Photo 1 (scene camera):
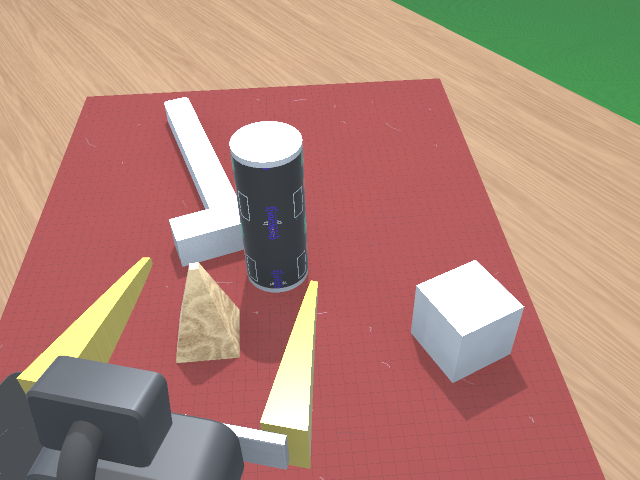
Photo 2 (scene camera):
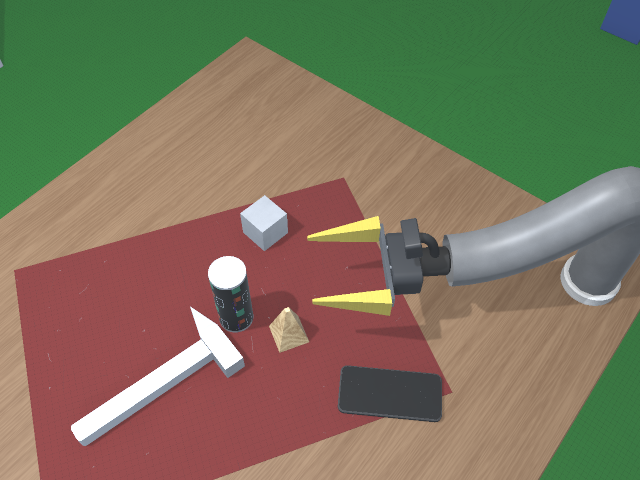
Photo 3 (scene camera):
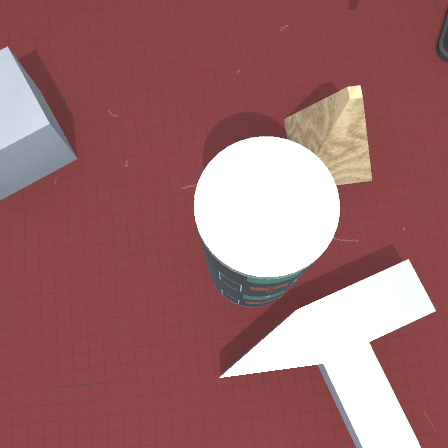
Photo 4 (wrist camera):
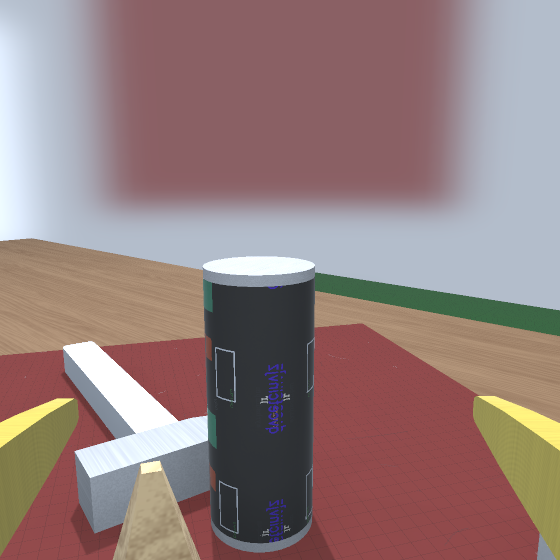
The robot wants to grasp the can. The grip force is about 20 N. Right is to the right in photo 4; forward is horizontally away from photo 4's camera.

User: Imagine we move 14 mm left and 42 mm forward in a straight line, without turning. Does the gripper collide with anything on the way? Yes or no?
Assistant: No
